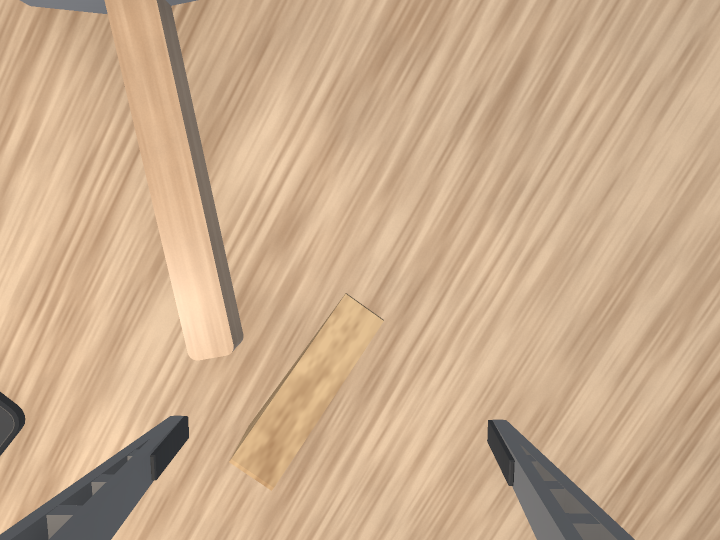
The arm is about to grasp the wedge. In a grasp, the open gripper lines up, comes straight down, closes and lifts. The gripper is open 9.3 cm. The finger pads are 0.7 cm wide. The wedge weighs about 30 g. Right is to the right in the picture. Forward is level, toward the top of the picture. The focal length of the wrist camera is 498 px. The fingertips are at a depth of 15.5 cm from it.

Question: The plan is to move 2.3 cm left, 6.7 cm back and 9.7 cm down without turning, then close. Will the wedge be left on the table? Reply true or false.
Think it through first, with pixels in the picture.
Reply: Open fingertips: (218, 463) and (395, 466)
Their height above the table: 1.9 cm
Way in: clear.
The fingers overlap it by 1.9 cm from their tips.
They meet a corner or a slope.
That's too steep for friction to hold.
Answer: true

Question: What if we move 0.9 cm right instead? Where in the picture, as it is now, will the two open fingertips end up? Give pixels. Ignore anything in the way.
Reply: (216, 427) and (515, 430)

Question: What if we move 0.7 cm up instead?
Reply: (181, 436) and (492, 440)

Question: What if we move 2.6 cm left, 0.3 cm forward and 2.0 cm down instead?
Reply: (137, 392) and (400, 395)
